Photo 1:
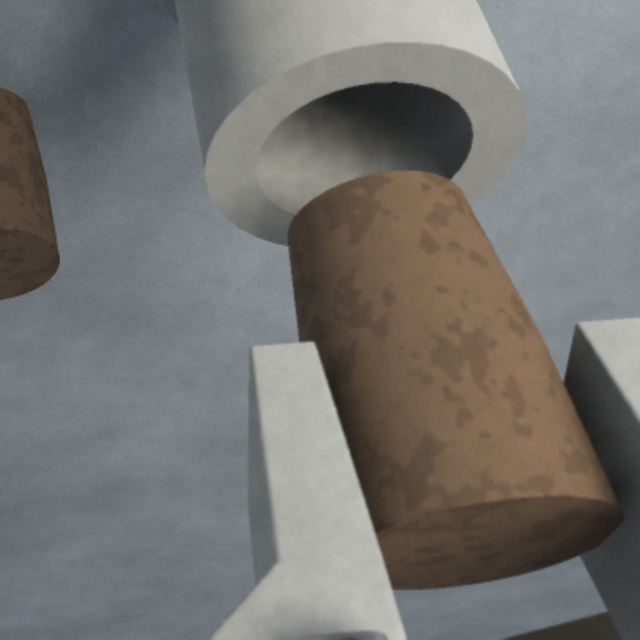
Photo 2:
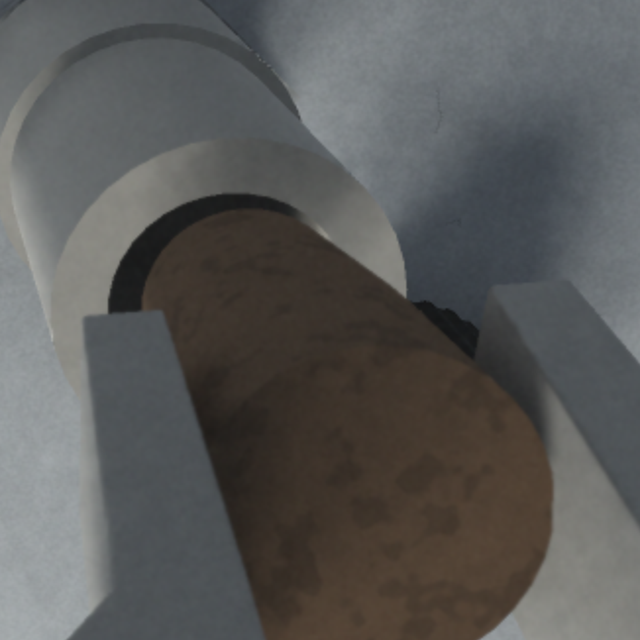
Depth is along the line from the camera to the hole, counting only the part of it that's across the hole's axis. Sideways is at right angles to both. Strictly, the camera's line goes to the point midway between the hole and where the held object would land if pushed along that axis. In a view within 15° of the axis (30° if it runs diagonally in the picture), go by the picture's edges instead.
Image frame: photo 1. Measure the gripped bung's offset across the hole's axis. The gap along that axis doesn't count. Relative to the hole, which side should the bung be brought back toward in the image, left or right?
Right
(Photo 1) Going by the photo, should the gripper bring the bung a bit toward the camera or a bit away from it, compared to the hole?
A bit toward the camera, 3.4 mm.
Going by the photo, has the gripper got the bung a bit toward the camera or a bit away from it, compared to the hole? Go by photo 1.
A bit away from the camera, 3.4 mm.
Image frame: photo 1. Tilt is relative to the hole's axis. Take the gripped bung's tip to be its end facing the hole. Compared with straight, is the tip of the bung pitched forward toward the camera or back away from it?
The tip is pitched forward toward the camera.
